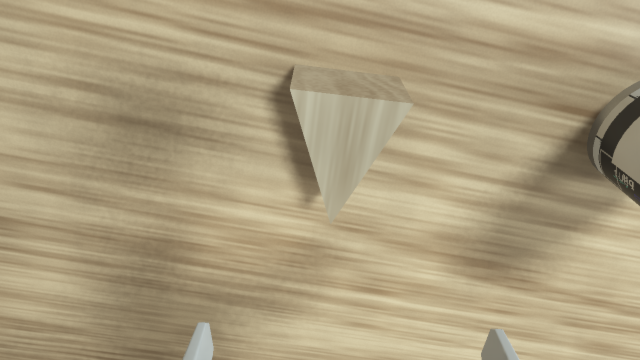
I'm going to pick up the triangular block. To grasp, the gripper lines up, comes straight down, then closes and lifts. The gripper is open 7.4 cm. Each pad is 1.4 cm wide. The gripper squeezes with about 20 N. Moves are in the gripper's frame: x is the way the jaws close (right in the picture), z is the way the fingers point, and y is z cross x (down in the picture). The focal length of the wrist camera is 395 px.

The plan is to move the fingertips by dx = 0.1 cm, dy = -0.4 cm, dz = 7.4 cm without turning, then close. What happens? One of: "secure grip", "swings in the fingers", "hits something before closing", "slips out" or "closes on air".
slips out

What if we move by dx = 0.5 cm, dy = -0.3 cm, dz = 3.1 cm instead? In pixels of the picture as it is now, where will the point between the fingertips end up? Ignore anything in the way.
[359, 253]

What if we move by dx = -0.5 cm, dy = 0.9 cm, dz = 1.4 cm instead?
[327, 317]

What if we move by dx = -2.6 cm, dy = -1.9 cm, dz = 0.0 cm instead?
[246, 285]

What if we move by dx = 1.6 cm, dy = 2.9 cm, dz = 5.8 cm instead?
[373, 266]
